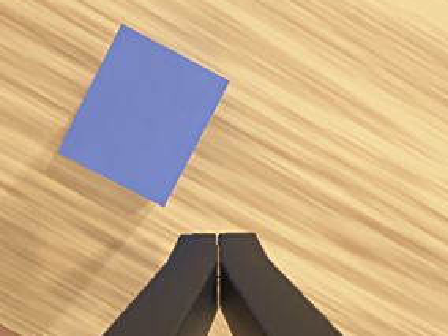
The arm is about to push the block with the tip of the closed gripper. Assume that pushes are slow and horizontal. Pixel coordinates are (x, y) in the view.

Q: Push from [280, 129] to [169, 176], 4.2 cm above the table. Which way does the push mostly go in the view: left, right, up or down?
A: left

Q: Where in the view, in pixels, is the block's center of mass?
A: [151, 114]

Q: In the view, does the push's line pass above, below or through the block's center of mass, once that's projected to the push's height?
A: Below it

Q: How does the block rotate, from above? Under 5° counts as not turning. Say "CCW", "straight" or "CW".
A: CW
